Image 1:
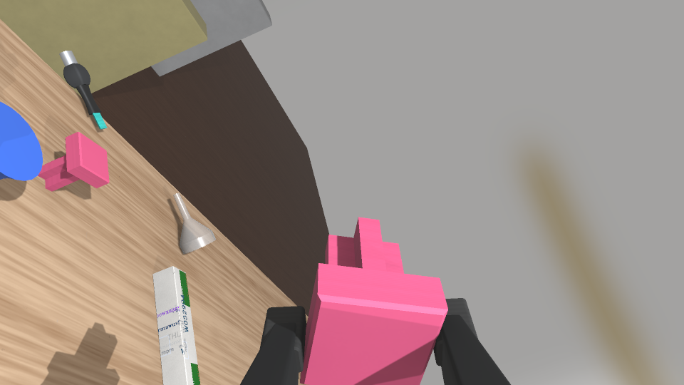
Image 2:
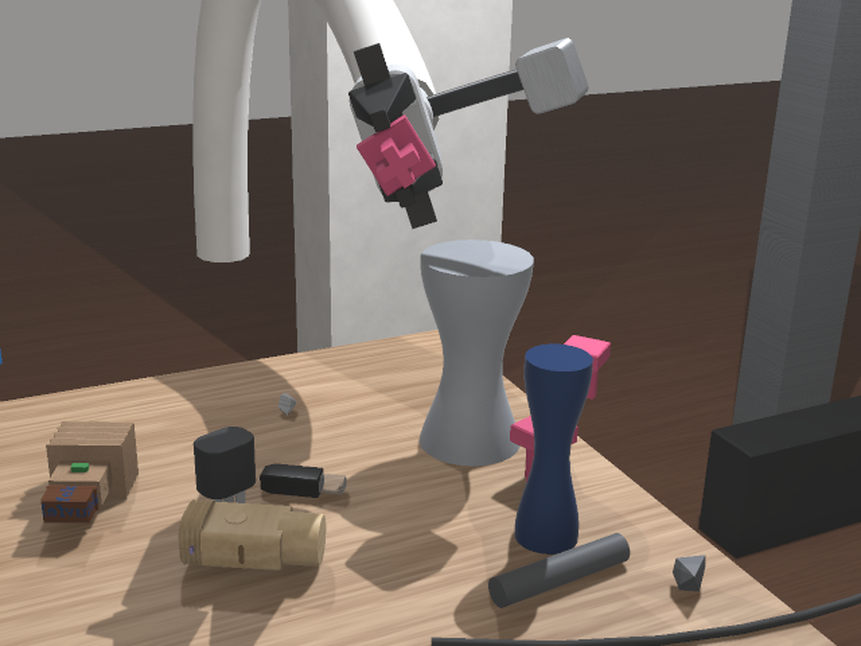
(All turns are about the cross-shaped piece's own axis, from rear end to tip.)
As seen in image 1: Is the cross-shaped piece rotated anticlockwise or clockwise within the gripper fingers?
Clockwise
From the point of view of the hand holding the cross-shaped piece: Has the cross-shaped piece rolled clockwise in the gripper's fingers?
Yes
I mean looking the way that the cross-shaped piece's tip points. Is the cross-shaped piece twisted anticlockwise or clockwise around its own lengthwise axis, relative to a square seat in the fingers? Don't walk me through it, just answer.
Clockwise
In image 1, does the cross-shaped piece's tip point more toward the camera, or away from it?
Away
